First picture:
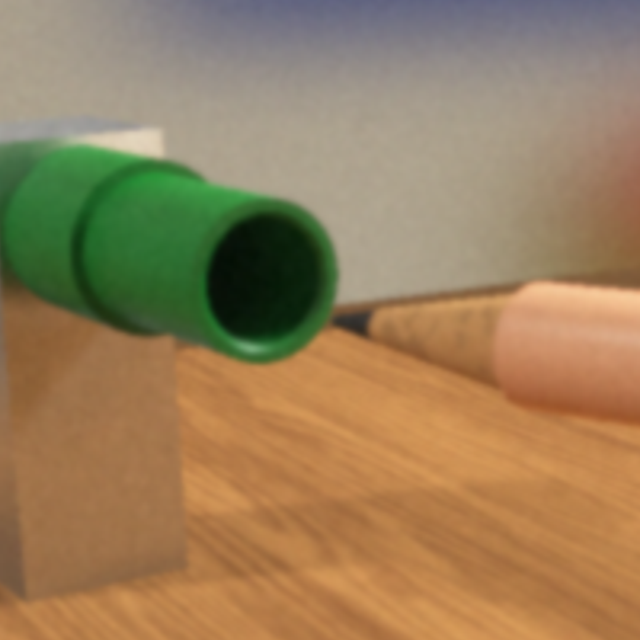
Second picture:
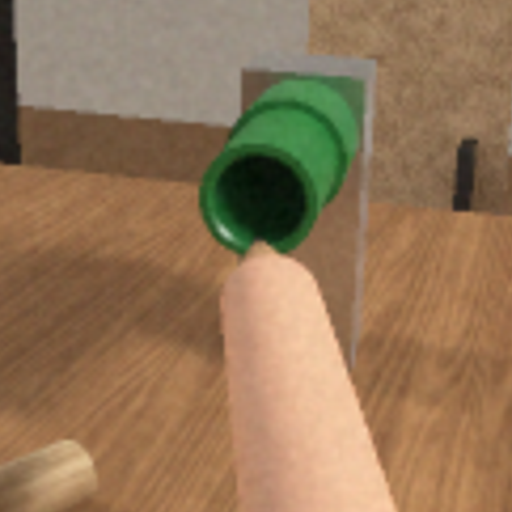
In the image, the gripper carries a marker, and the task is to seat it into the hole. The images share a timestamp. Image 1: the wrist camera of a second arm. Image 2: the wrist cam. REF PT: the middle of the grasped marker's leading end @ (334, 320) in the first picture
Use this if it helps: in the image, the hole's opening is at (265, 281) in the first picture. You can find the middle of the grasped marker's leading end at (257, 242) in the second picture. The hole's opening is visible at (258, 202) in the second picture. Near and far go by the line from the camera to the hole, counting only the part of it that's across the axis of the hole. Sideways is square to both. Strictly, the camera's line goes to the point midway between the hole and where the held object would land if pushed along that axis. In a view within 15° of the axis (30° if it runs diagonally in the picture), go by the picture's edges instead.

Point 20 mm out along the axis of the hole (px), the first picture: (342, 304)
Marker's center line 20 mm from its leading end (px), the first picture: (448, 335)
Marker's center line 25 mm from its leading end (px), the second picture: (266, 284)
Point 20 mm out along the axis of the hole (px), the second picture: (238, 232)
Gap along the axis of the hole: 14 mm
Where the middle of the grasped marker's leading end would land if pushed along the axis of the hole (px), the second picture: (269, 220)
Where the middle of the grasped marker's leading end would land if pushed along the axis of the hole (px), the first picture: (282, 304)
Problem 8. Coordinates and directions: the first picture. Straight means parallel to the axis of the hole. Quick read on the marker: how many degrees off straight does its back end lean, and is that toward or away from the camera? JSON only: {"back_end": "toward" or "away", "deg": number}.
{"back_end": "away", "deg": 11}
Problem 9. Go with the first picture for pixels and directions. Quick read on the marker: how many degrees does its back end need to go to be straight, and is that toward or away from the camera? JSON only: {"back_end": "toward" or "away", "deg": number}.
{"back_end": "toward", "deg": 11}
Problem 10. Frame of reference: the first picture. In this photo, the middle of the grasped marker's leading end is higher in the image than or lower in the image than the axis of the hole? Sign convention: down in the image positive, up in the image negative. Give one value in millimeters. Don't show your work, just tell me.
+2
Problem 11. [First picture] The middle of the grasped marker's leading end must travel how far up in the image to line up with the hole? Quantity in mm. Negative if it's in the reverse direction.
+2
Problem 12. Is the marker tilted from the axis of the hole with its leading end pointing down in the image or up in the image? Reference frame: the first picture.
Down
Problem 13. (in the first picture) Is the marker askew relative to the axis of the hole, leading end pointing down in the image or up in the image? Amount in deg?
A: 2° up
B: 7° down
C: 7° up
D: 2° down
B
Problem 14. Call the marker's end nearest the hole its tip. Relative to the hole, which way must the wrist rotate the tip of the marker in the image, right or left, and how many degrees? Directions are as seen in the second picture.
Right, 10 degrees
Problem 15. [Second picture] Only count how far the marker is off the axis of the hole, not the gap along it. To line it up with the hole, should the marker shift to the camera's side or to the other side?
the camera's side
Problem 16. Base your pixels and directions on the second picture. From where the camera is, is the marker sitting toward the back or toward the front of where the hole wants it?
back
